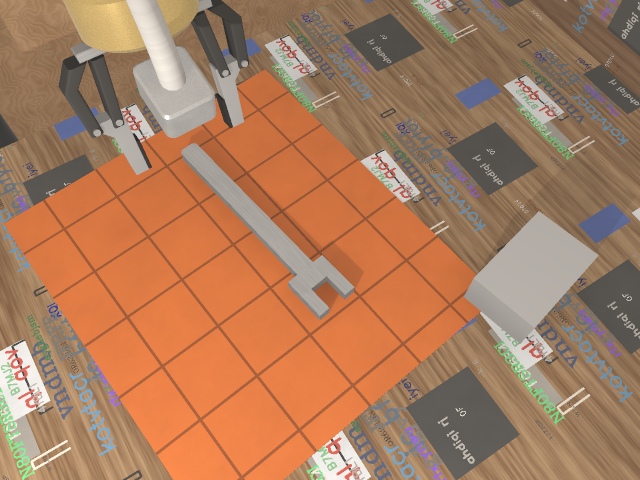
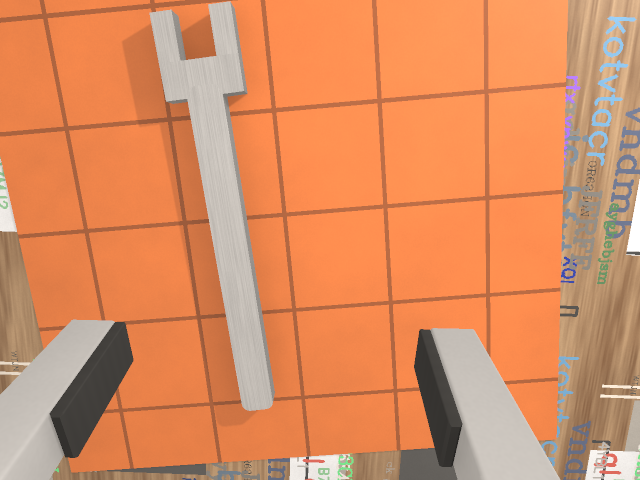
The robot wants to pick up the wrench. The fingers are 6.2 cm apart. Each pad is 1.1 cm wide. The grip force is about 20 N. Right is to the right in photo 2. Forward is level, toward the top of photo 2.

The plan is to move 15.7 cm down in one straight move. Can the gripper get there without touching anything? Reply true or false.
false
